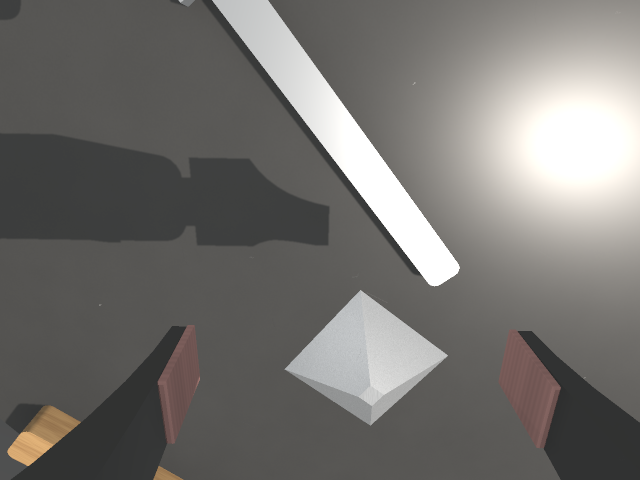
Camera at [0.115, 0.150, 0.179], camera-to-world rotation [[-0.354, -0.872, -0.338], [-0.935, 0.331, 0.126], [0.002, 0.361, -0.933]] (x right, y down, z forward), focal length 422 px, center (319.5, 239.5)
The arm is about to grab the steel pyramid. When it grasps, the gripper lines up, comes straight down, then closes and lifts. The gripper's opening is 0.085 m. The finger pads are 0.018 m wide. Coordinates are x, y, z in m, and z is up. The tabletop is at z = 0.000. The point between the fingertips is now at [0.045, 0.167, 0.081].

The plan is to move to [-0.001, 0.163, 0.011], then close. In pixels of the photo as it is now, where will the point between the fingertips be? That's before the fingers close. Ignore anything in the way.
[379, 336]

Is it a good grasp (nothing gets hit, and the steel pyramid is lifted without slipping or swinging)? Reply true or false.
false

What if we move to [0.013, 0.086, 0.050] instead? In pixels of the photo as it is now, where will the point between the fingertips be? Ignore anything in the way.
[593, 301]

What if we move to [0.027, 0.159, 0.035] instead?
[377, 311]

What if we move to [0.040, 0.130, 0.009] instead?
[425, 234]

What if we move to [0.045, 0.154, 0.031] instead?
[373, 265]

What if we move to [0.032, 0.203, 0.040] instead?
[265, 342]

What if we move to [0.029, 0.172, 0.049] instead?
[346, 338]

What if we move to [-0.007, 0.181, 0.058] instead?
[355, 434]
